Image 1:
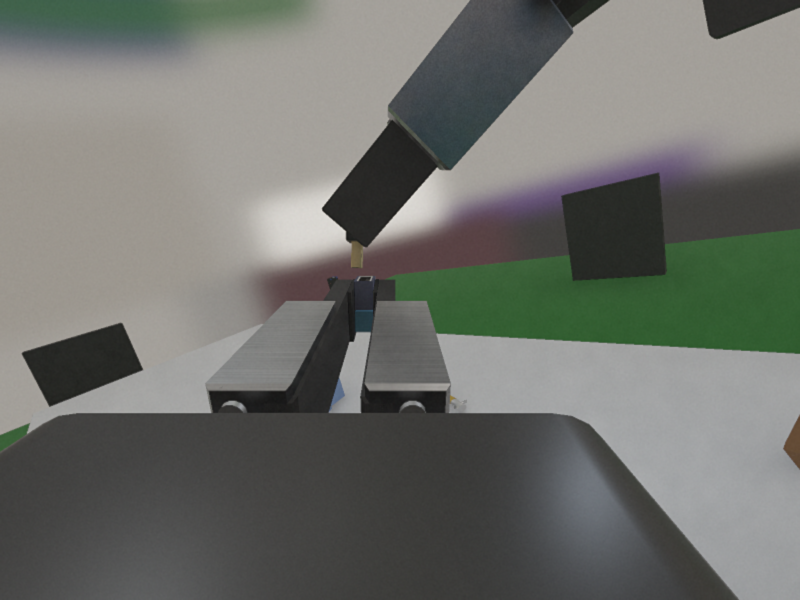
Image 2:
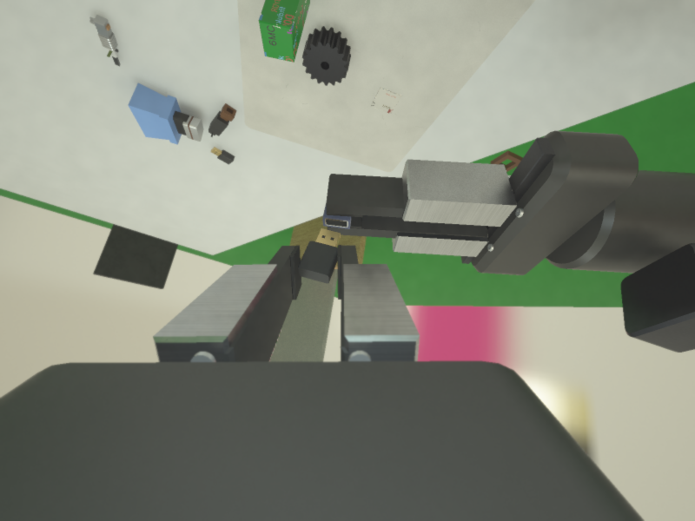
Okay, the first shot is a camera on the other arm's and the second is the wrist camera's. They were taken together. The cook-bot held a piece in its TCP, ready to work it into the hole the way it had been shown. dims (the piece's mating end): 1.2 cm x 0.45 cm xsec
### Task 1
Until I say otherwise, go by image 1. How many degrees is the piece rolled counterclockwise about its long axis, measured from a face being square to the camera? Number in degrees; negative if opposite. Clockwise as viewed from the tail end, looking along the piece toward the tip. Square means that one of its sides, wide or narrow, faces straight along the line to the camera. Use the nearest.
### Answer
-5
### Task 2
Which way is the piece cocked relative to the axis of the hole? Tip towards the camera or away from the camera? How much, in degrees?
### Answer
9° towards
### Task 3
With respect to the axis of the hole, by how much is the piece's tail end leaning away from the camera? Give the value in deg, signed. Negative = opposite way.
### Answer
9
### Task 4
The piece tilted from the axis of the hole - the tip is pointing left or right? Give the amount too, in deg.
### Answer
3° left
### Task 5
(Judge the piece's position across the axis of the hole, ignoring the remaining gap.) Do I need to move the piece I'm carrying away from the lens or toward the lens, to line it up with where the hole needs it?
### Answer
I need to move it toward the lens.
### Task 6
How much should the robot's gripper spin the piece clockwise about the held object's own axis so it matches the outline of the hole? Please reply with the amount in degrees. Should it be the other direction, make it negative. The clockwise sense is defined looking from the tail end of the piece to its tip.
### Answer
1
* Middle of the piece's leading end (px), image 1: (356, 267)
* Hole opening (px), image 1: (365, 278)
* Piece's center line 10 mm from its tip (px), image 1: (357, 246)
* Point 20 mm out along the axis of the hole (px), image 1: (364, 235)
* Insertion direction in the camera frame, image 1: [0.00, 0.97, 0.23]
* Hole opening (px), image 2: (336, 223)
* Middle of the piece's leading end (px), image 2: (331, 232)
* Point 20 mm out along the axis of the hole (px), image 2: (331, 251)
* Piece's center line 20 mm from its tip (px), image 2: (319, 259)
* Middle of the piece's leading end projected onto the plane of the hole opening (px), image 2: (332, 226)
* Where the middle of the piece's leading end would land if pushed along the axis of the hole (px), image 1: (357, 277)
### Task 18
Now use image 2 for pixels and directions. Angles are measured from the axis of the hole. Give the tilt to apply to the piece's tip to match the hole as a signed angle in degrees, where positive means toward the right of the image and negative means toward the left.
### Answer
-9°
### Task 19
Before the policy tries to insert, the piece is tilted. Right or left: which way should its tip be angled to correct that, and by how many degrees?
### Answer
Left, 9 degrees
